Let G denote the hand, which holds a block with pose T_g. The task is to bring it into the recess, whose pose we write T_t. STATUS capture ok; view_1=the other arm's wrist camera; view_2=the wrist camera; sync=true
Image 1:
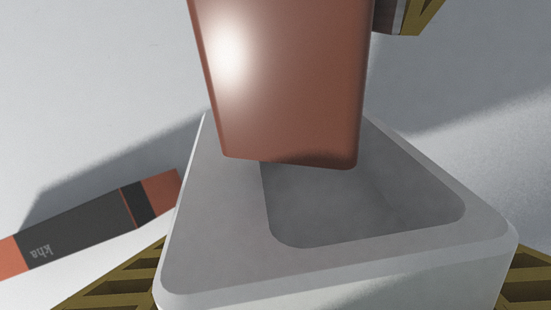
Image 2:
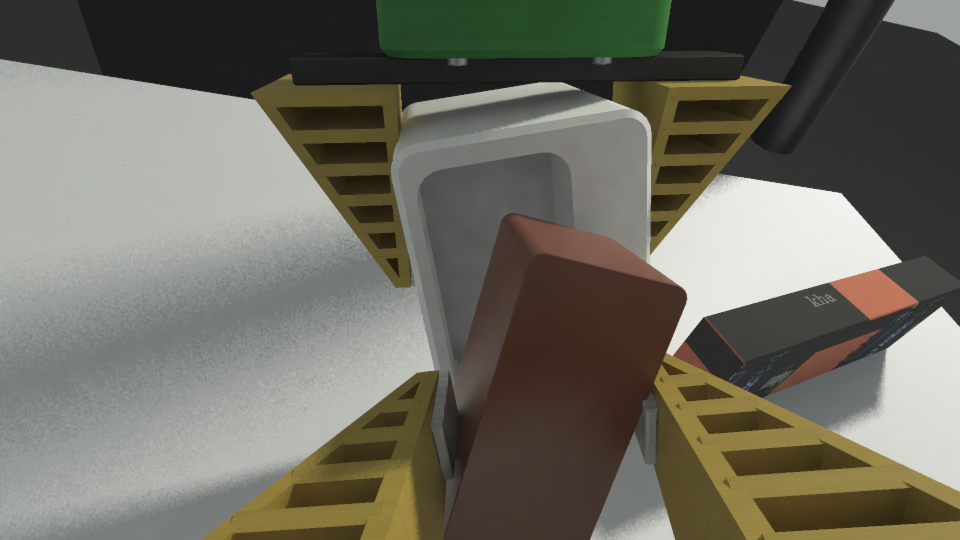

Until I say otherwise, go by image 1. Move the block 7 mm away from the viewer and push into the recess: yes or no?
No. That move goes the wrong way. Swing the block's back end 2° to the left and 8° away from the viewer, pivoting on its leading end. Turn it 24° anticlockwise, as seen from its back end. Move the block 7 mm toward the viewer. Then push it straight in.

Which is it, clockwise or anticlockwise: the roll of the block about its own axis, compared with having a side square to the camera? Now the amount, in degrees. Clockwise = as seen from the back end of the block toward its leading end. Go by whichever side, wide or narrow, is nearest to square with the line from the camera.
Clockwise, 11°

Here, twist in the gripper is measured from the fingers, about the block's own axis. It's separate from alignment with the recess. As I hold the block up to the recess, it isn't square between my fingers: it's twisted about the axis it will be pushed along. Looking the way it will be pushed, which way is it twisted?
Clockwise

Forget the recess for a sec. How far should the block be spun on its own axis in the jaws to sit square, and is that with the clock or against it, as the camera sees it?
23 degrees against the clock
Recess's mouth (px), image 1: x=323, y=145
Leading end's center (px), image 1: x=311, y=95
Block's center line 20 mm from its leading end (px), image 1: x=310, y=9
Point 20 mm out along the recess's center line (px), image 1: x=320, y=63
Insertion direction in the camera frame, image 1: [0.11, 0.88, 0.46]
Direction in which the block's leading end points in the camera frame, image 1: [0.08, 0.80, 0.59]
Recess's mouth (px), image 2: x=509, y=296
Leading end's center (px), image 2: x=524, y=348
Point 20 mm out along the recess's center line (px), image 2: x=525, y=344
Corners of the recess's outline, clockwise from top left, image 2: x=411, y=174, x=569, y=147, x=584, y=390, x=461, y=413
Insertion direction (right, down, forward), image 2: [-0.11, -0.43, 0.90]
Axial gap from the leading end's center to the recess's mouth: 11 mm
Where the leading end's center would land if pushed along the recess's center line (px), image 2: x=515, y=322
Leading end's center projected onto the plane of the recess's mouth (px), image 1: x=313, y=134

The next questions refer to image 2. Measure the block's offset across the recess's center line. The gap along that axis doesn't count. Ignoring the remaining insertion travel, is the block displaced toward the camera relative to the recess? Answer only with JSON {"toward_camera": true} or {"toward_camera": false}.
{"toward_camera": false}
